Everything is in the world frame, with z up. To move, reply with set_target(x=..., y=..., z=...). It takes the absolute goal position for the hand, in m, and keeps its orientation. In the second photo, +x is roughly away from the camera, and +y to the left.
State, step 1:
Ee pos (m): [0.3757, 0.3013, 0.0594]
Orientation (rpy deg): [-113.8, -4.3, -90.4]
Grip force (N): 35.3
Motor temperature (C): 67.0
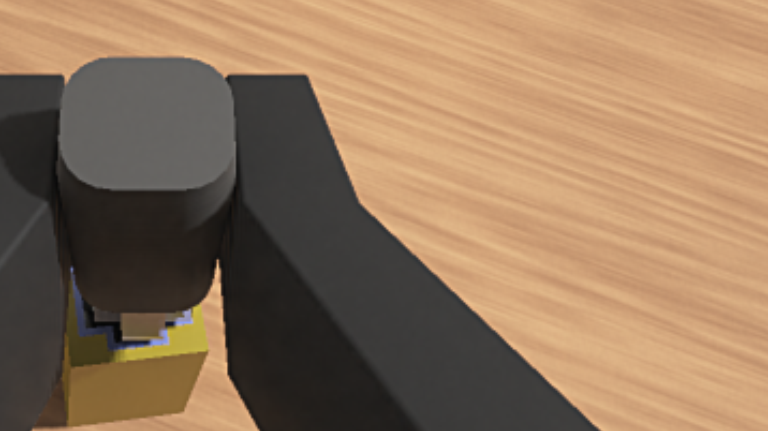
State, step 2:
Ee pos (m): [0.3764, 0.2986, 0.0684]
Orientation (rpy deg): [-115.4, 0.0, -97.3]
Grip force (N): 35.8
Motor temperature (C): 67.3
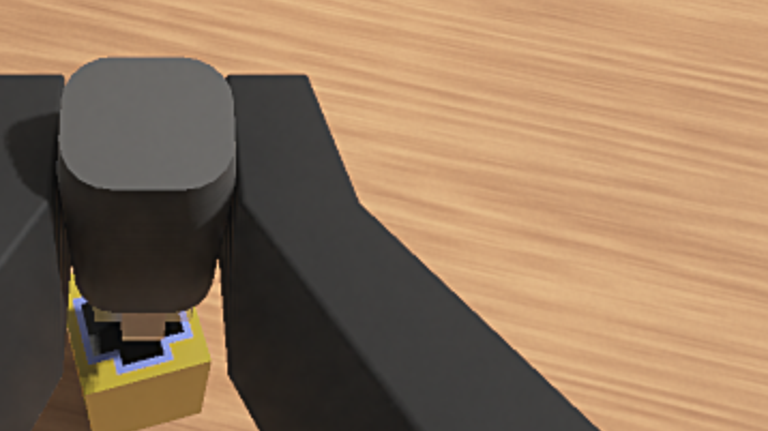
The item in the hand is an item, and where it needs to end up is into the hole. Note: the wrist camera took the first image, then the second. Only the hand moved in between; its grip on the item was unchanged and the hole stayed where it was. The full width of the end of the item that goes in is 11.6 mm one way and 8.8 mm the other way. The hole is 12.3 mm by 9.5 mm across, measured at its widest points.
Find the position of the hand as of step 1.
[0.3757, 0.3013, 0.0594]
